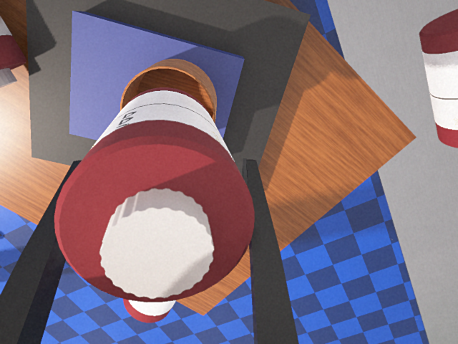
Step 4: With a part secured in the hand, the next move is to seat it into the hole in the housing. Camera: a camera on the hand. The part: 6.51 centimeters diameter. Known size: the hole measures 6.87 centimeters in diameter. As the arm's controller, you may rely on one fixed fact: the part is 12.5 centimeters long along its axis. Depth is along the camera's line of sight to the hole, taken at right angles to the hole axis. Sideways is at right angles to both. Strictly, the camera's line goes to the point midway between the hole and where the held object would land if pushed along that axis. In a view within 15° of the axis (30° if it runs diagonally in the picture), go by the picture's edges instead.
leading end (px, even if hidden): [167, 136]
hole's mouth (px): [168, 115]
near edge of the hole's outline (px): [189, 75]
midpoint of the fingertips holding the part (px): [167, 165]
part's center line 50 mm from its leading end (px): [165, 163]
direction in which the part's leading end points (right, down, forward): [-0.17, -0.39, 0.91]
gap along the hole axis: 29 mm
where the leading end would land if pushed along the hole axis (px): [173, 123]

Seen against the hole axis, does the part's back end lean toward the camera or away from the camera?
toward

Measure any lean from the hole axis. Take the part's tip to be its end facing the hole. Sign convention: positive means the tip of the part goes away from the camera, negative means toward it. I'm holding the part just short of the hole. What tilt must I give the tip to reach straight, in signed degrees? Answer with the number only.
-8

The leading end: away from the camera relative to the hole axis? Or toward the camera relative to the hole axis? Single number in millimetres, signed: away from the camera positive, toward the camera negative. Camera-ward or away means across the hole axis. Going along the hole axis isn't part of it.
3

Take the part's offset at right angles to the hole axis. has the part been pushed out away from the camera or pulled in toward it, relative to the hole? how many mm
pushed out away from the camera, 3 mm
